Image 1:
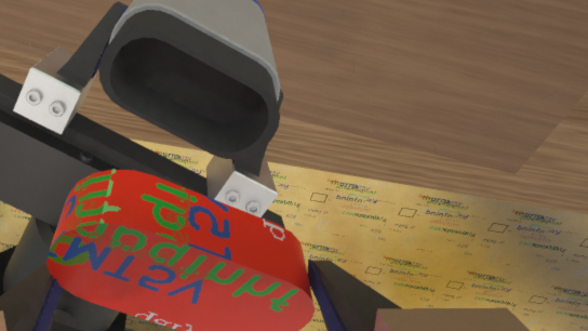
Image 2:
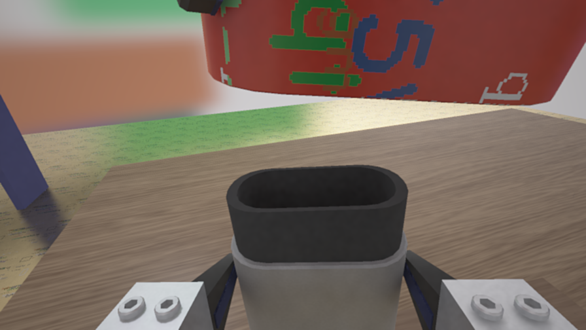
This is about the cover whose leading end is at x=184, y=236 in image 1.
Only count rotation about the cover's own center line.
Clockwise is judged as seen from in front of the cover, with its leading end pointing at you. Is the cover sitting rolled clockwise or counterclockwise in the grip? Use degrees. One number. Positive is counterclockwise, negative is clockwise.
28
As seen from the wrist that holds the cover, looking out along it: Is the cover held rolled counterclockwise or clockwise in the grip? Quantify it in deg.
28° clockwise
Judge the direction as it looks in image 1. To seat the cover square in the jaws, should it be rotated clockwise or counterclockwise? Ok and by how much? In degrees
28° counterclockwise
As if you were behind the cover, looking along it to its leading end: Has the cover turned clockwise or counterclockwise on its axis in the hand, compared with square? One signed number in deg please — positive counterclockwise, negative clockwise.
-28
